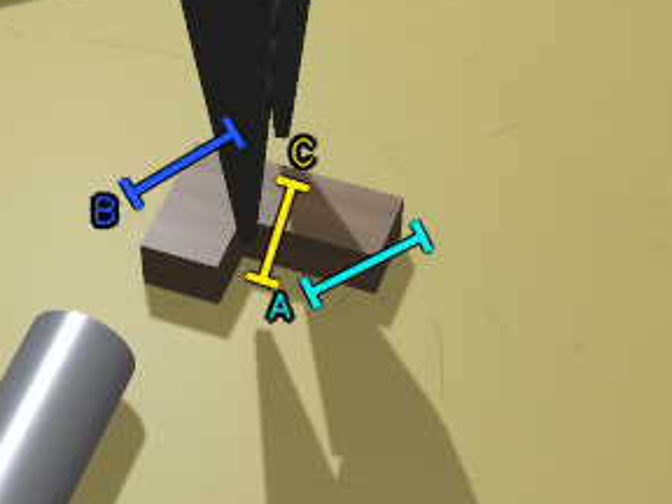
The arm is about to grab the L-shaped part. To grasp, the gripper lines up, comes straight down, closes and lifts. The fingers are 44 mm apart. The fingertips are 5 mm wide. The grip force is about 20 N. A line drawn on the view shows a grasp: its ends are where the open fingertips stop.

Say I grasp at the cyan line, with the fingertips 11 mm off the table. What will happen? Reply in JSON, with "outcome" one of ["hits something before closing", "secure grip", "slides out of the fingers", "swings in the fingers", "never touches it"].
{"outcome": "slides out of the fingers"}
